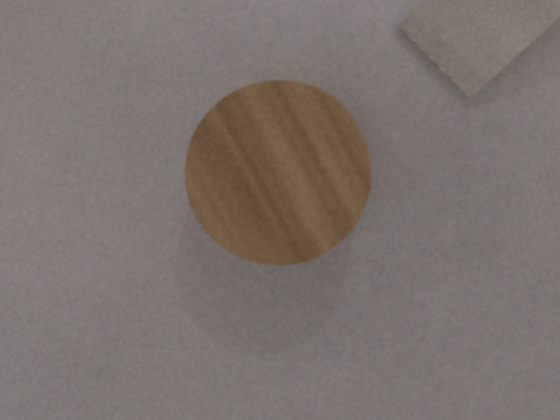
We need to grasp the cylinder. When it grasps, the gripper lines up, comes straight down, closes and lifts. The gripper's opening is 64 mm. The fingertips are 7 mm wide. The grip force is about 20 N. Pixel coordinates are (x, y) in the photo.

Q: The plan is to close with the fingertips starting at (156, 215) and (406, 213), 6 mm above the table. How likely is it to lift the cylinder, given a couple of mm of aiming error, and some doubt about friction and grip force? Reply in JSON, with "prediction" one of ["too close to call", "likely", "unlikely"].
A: {"prediction": "too close to call"}
